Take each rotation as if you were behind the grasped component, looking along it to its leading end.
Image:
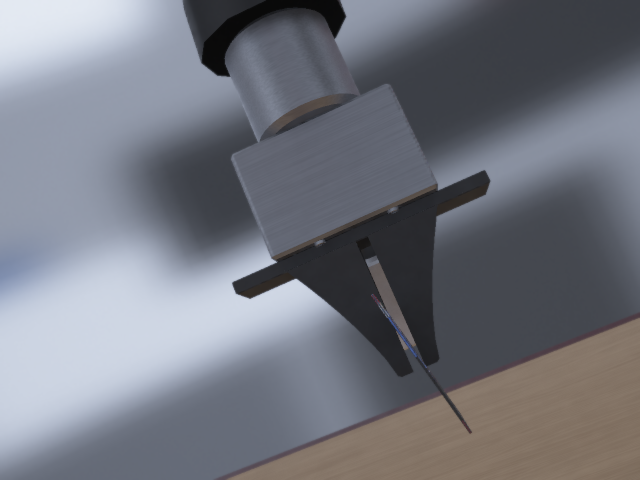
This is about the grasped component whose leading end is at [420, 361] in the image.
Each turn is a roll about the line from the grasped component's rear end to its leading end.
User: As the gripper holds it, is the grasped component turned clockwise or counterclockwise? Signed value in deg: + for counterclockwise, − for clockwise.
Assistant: -12
